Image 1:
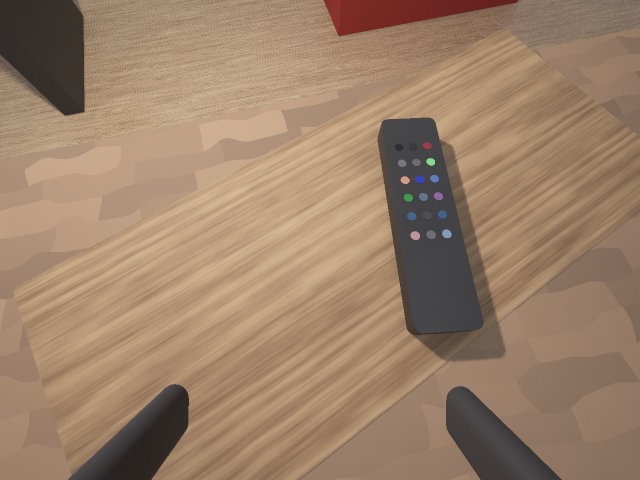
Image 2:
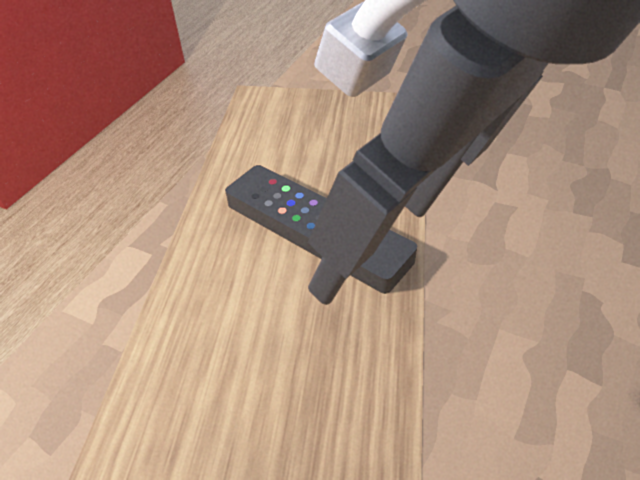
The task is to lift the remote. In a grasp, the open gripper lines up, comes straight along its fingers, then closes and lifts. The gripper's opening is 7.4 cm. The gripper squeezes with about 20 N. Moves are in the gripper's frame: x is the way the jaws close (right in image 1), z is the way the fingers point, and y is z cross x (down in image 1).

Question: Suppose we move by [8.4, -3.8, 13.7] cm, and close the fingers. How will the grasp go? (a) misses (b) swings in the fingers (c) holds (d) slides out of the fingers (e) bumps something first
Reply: c
